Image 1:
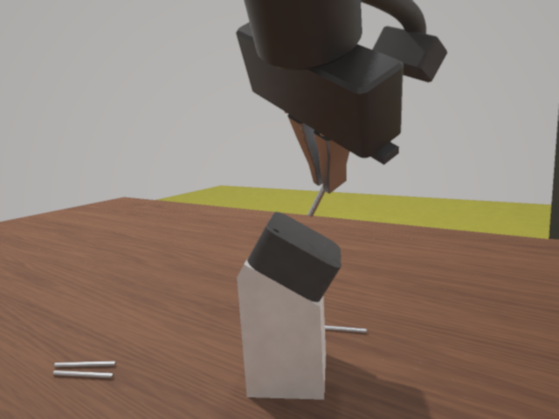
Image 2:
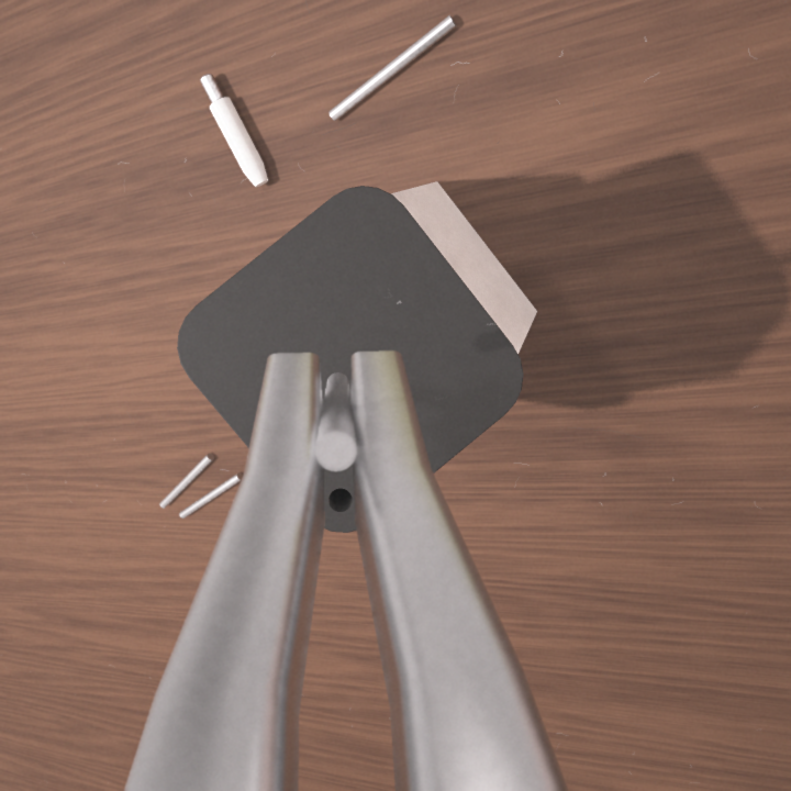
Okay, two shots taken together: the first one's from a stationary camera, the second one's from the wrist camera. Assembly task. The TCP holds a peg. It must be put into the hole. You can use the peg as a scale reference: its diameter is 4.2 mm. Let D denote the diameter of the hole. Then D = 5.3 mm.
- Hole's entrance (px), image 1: [276, 230]
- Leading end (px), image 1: [310, 215]
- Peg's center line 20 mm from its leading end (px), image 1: [322, 191]
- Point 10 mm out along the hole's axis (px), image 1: [283, 218]
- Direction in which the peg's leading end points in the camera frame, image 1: [-0.41, 0.86, 0.31]
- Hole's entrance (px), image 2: [340, 500]
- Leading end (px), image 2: [338, 383]
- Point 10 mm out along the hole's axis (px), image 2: [340, 511]
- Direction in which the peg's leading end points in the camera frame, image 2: [-0.08, -0.14, 0.99]
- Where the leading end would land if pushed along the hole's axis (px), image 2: [338, 380]
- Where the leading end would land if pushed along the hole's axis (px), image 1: [299, 234]
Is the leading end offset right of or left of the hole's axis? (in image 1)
Right
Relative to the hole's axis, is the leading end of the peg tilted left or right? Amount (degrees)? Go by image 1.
Right, 3°
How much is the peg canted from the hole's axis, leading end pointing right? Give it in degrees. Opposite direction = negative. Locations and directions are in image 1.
3
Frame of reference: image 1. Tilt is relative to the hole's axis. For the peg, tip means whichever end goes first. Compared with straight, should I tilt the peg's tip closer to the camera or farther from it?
Closer to the camera.
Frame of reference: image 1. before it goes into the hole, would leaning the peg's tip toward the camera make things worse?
no
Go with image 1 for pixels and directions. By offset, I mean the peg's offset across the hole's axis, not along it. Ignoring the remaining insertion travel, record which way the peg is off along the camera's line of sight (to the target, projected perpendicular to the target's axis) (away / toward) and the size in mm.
Away, 22 mm
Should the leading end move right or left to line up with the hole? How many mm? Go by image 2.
0 mm
